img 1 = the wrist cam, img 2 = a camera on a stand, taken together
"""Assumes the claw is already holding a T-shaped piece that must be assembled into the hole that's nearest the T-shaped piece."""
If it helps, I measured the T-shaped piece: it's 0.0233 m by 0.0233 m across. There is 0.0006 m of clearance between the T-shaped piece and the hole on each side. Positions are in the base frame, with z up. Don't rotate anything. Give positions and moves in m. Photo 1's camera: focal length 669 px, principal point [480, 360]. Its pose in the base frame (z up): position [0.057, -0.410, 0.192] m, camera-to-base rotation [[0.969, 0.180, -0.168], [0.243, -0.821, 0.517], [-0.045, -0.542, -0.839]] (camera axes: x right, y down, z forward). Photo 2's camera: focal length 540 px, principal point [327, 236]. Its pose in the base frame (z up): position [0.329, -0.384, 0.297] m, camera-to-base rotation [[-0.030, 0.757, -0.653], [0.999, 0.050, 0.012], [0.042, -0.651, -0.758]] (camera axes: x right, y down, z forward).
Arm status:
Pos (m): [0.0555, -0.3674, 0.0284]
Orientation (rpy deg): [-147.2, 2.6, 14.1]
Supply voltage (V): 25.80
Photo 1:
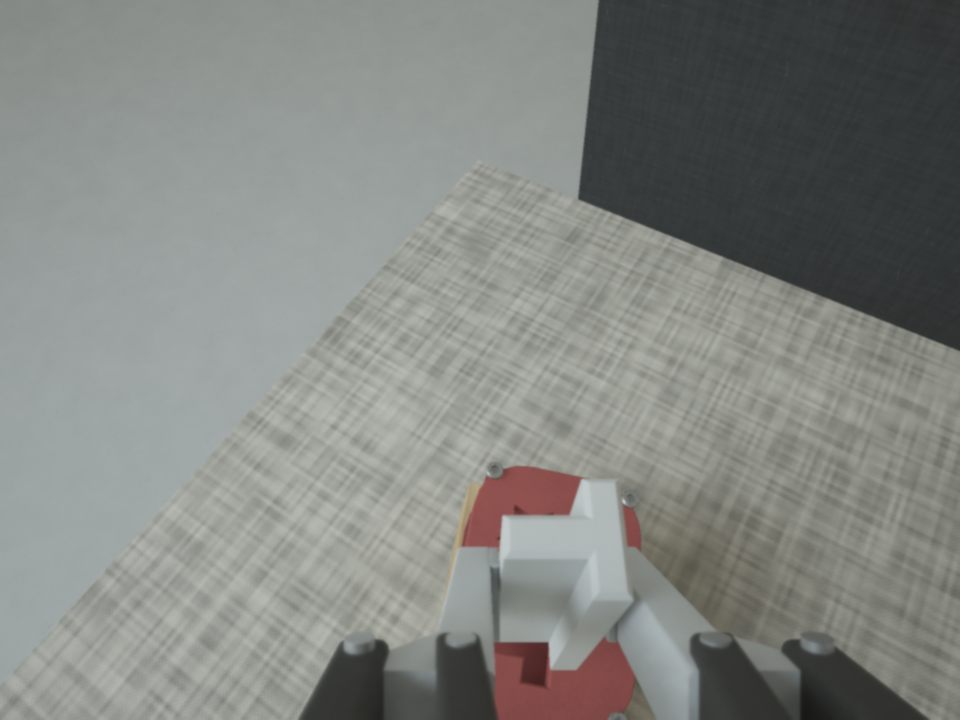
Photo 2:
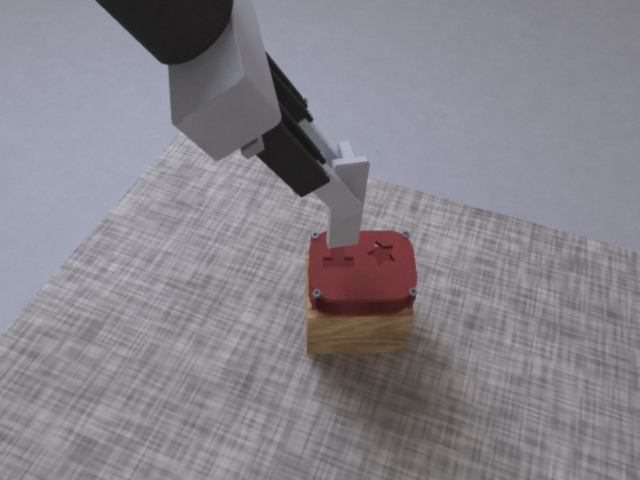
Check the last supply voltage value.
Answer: 25.80 V

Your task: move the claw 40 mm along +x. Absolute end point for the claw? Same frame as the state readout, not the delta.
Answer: [0.0955, -0.3674, 0.0284]

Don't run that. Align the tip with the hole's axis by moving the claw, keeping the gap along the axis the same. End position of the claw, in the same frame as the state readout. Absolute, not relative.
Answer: [0.0553, -0.3664, 0.0284]
